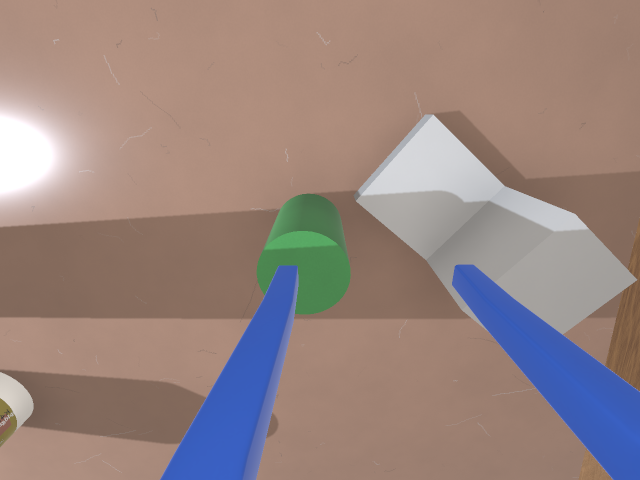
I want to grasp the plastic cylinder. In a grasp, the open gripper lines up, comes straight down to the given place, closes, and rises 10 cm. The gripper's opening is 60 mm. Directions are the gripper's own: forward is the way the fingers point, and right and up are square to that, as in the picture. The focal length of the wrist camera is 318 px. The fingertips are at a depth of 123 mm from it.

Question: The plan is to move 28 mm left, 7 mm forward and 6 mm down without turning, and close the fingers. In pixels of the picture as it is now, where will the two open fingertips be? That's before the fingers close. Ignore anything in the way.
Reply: [233, 281] and [377, 281]

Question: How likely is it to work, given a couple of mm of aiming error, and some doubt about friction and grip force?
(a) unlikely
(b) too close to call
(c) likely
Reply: a
